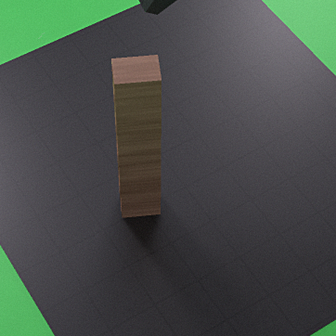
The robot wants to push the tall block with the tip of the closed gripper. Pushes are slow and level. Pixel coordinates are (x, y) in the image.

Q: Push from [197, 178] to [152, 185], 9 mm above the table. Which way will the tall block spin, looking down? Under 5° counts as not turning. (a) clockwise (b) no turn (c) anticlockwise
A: c
